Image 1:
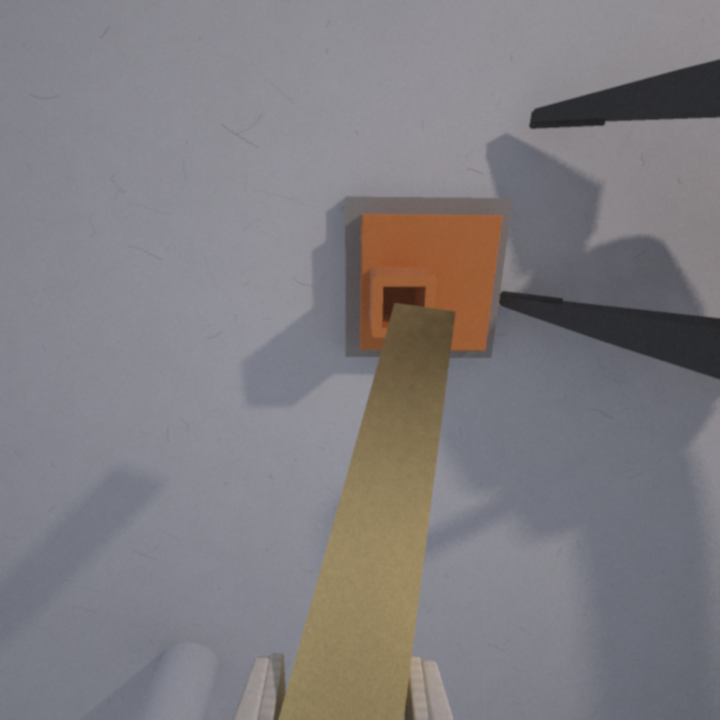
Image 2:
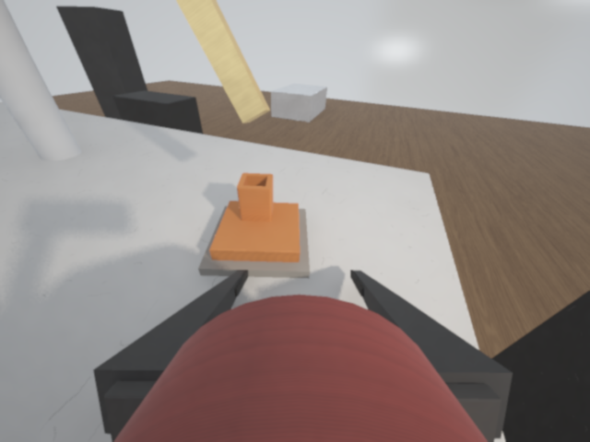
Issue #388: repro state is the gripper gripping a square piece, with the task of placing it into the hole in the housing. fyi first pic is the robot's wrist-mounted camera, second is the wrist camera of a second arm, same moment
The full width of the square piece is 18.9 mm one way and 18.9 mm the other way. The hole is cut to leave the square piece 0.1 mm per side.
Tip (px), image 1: (422, 328)
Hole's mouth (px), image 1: (403, 307)
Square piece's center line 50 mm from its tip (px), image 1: (394, 467)
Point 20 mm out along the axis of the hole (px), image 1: (408, 317)
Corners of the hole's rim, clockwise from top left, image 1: (383, 286), (426, 286), (423, 328), (381, 327)
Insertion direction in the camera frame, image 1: [0.00, -0.35, 0.94]
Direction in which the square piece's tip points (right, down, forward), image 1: [0.24, -0.75, 0.62]
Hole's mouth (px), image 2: (255, 180)
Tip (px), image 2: (257, 116)
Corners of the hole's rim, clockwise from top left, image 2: (246, 175), (267, 176), (265, 186), (242, 185)
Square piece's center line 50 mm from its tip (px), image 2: (218, 41)
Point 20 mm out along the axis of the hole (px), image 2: (254, 158)
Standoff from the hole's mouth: 53.0 mm
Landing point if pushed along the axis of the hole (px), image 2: (260, 180)
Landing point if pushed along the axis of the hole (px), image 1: (404, 298)

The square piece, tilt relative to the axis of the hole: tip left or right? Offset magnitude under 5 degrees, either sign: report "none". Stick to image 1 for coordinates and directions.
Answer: Right

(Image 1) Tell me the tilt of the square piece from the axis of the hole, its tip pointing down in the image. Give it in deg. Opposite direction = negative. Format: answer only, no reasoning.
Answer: -29

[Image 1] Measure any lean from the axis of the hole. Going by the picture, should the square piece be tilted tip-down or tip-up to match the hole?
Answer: tip-down

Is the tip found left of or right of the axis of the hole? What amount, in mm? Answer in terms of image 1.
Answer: Right, 0.1 mm

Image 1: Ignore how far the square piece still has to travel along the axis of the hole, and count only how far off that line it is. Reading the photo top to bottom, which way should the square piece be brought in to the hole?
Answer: Toward the bottom

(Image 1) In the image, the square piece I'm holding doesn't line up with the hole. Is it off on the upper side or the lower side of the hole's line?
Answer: upper

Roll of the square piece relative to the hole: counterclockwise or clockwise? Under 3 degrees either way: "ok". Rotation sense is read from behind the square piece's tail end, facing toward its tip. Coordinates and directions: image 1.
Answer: ok

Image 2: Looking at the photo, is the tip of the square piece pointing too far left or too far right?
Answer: It's pointing too far right.

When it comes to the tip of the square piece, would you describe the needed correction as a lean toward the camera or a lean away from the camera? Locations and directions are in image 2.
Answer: Away
